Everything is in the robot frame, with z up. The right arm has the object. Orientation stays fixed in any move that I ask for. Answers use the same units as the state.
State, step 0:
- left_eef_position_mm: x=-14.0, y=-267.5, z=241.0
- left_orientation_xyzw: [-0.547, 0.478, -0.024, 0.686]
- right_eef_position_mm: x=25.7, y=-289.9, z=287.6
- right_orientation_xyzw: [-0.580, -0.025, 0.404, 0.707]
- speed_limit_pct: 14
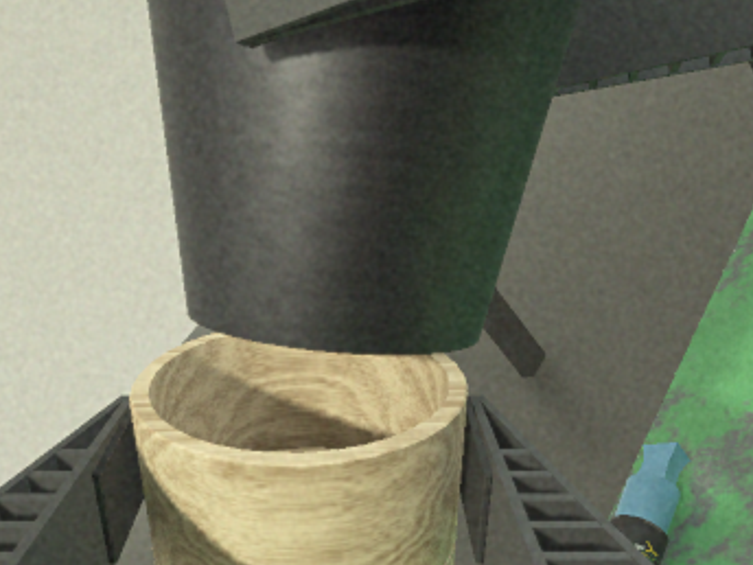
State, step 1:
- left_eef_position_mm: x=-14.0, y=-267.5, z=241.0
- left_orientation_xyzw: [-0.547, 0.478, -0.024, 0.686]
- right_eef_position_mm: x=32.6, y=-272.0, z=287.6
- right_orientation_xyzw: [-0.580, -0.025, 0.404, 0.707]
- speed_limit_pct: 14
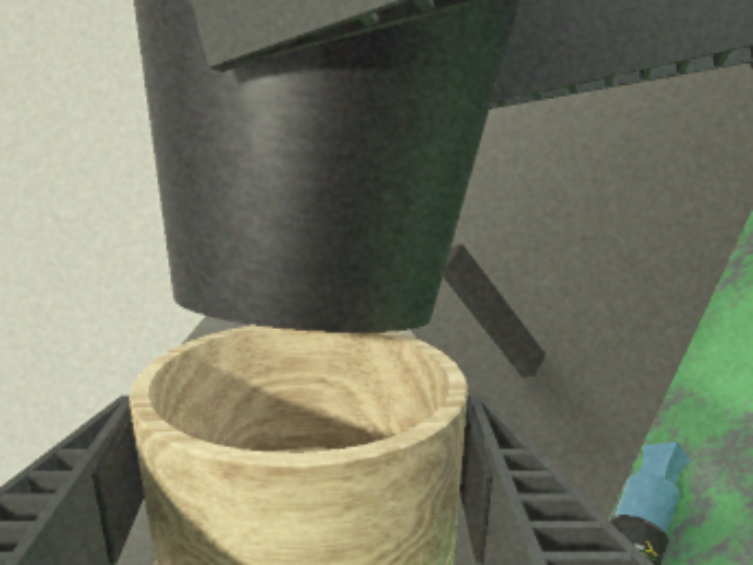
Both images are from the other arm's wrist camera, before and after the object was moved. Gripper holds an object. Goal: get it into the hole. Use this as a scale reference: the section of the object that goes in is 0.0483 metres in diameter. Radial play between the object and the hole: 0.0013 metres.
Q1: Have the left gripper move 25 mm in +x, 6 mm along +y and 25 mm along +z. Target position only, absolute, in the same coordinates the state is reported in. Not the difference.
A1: x=11.0, y=-261.5, z=266.0

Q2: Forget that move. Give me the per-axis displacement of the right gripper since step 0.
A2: x=6.9, y=17.9, z=0.0
